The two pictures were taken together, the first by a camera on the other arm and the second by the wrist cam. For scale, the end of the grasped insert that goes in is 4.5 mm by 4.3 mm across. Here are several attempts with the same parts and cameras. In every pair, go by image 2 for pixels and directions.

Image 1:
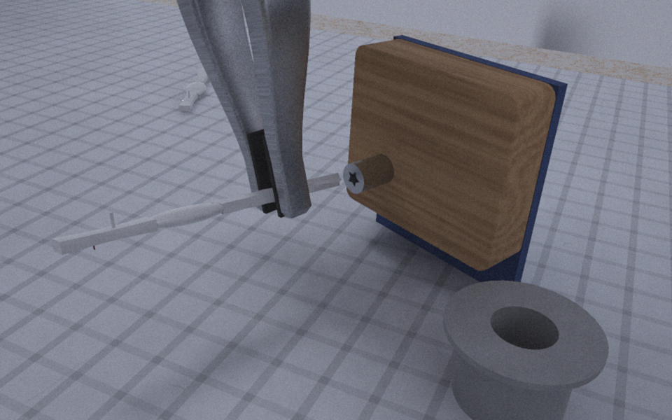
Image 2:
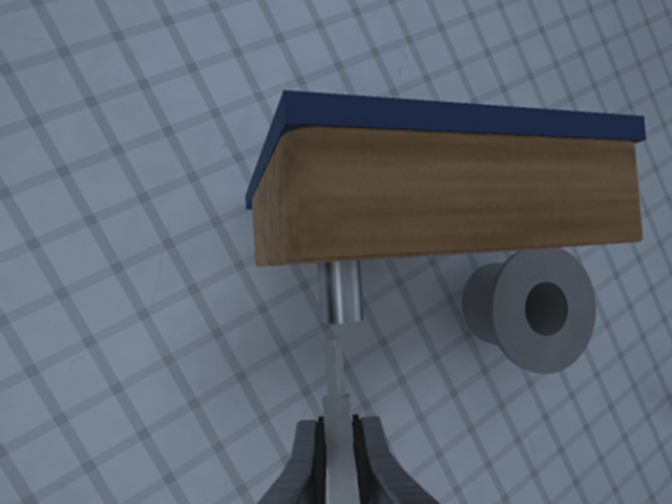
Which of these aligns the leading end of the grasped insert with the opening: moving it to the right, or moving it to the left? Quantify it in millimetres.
Right, 2.9 mm

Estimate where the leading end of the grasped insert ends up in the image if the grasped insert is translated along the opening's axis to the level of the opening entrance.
[330, 321]

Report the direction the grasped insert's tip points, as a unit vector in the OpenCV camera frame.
[-0.08, -0.99, 0.11]

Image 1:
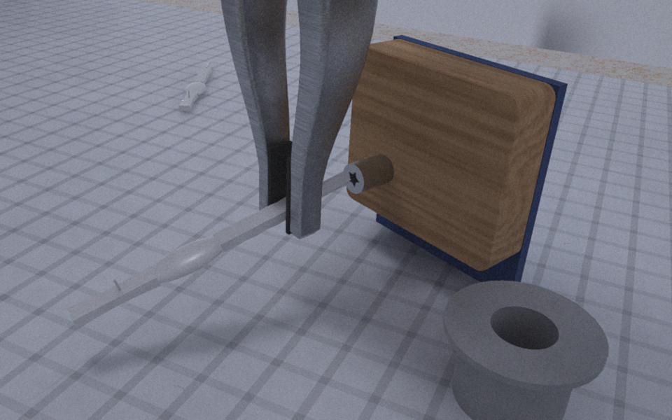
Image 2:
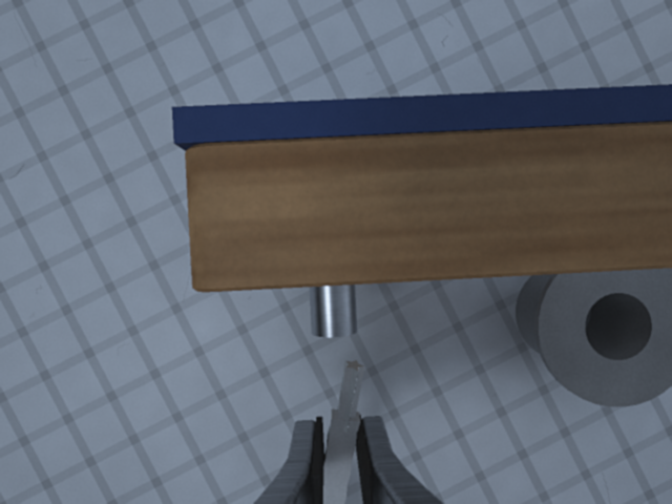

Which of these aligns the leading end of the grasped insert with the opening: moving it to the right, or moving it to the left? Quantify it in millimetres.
Left, 4.0 mm

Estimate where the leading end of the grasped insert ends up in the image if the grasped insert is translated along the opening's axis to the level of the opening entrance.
[352, 335]

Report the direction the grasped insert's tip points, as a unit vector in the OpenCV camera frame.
[0.13, -0.95, -0.29]

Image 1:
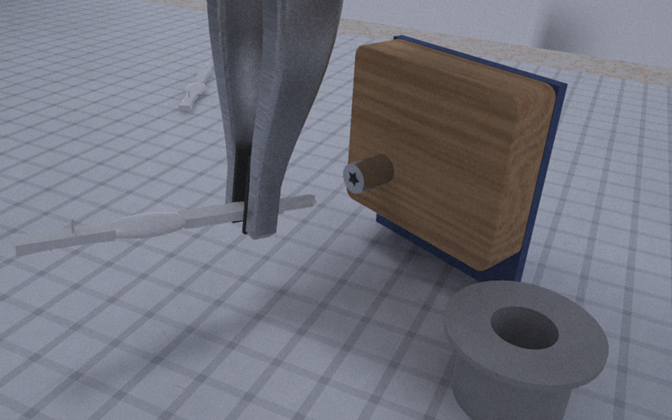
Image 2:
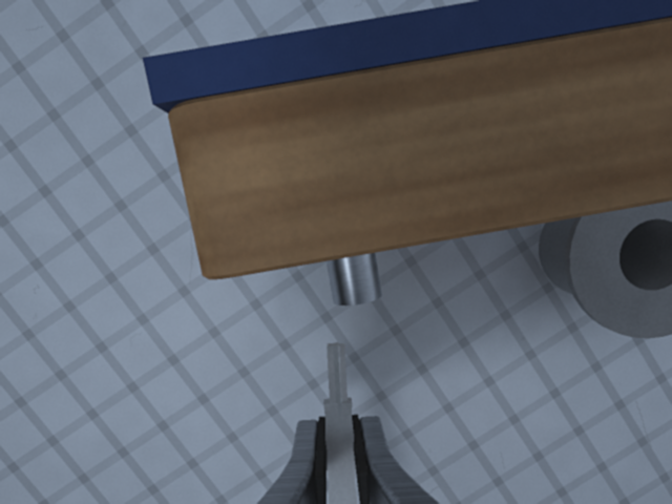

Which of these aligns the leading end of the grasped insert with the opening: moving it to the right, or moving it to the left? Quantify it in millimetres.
Right, 6.8 mm

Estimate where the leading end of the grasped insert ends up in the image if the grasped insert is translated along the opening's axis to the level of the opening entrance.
[326, 296]

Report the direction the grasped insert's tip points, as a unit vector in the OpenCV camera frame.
[-0.05, -1.00, -0.01]

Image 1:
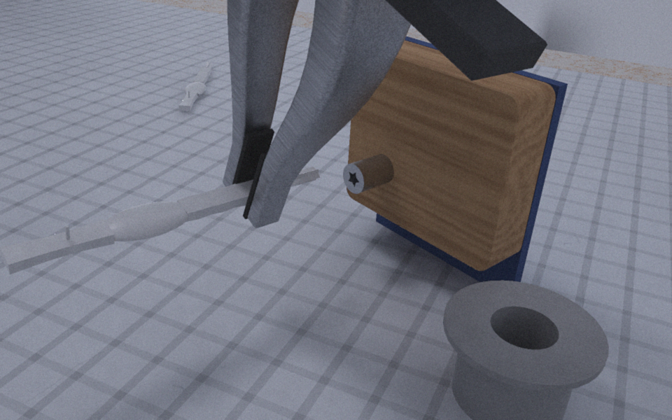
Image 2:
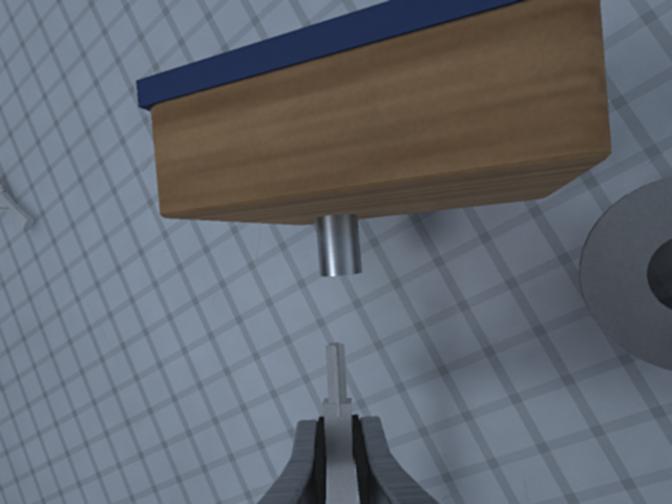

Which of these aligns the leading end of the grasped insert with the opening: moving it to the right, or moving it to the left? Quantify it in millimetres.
Right, 3.1 mm

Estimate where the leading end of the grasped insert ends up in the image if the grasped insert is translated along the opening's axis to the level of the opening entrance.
[328, 276]

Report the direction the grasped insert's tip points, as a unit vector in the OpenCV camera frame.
[-0.05, -1.00, -0.01]

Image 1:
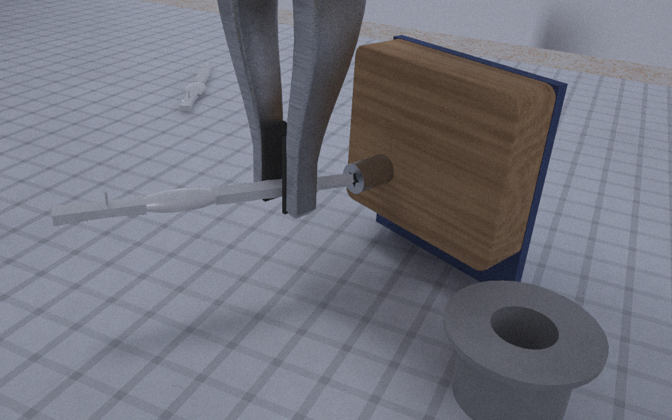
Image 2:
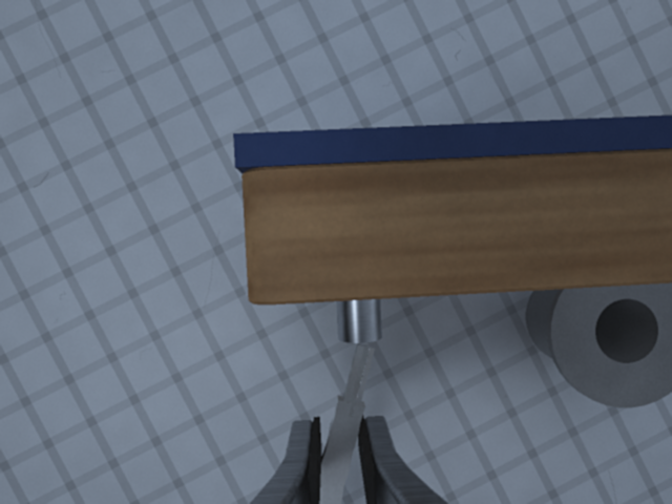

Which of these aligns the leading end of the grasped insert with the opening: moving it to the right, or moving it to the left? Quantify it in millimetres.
Left, 1.2 mm

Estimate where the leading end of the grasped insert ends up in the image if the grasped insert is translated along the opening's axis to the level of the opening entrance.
[365, 338]

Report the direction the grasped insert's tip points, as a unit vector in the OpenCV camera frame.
[0.25, -0.97, 0.02]

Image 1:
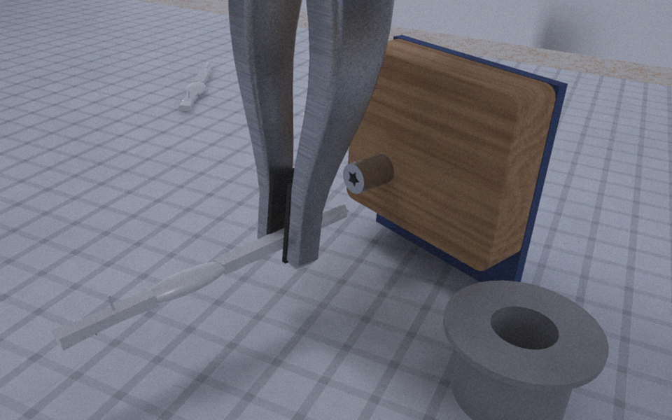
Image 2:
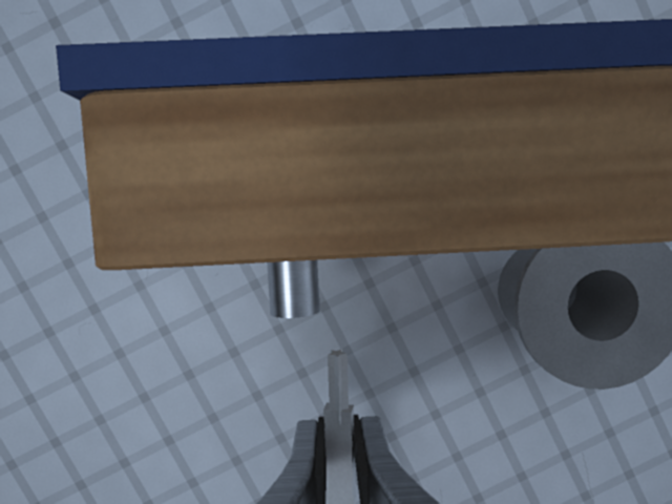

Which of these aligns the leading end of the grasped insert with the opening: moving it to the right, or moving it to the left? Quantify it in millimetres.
Left, 8.7 mm

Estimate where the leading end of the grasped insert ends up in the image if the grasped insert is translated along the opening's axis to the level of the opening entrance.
[334, 305]

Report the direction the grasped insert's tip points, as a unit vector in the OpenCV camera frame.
[-0.03, -0.99, -0.15]
